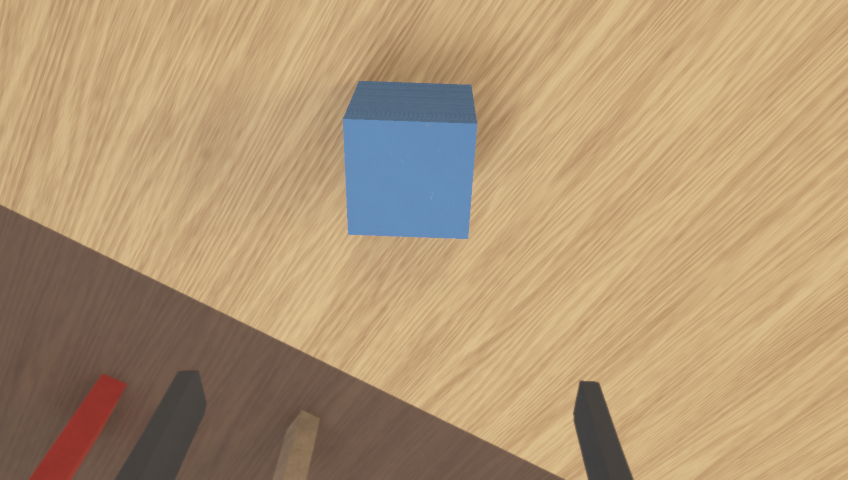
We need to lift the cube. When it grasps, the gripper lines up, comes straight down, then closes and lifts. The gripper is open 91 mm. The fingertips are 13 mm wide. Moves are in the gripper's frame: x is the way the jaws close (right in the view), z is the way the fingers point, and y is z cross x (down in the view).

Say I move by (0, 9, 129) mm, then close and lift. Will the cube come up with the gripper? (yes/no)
no
